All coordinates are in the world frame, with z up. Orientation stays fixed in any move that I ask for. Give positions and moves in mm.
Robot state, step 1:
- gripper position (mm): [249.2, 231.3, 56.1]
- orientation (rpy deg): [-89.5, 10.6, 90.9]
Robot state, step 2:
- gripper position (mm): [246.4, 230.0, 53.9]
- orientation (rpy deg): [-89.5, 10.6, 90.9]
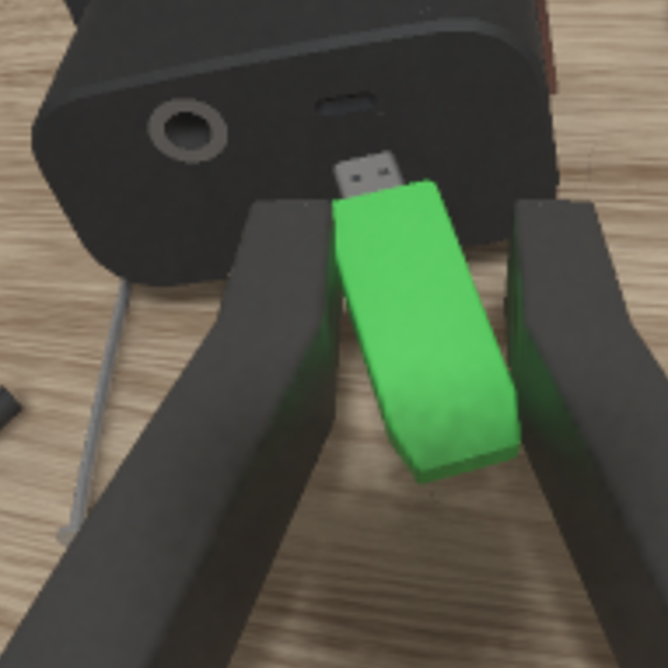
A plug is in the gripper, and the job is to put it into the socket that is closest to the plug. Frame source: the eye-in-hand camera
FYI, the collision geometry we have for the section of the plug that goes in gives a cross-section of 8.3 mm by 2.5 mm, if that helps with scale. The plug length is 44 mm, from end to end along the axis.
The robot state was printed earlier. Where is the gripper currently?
[246.4, 230.0, 53.9]

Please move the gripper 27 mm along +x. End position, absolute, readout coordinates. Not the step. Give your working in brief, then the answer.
Now at [246.4, 230.0, 53.9]
Move by [27.0, 0.0, 0.0]
x: 246.4 + 27.0 = 273.4
y: 230.0 + 0.0 = 230.0
z: 53.9 + 0.0 = 53.9
Final answer: [273.4, 230.0, 53.9]

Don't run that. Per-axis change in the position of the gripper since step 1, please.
[-2.8, -1.3, -2.2]
